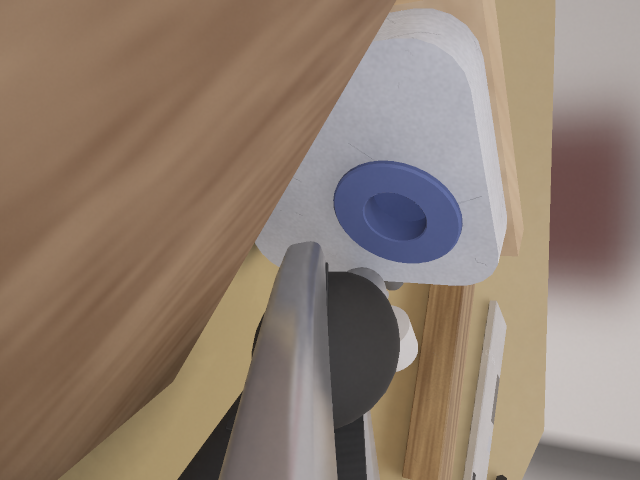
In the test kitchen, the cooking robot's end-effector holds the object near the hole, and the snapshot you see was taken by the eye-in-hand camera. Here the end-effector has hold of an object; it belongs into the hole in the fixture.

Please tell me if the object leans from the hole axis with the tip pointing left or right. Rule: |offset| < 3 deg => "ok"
right
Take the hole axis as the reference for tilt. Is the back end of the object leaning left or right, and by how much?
Left, 5.8°
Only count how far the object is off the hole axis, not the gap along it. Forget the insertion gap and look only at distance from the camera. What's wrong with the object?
Too far from the camera.
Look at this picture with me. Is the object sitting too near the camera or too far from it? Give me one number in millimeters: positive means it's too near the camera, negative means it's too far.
-20.3 mm
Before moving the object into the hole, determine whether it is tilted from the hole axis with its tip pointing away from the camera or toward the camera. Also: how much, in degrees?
away, 12.3 deg
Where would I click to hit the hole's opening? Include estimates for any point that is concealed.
(394, 218)
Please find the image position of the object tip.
(366, 284)
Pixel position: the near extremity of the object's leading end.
(373, 270)
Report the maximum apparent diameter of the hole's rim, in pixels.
64 px
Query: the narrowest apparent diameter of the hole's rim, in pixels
44 px
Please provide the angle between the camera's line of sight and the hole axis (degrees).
45.7 deg
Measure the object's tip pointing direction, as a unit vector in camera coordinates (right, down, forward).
[0.41, -0.49, 0.77]
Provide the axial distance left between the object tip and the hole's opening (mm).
1.1 mm
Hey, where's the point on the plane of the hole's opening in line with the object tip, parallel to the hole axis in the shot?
(368, 280)
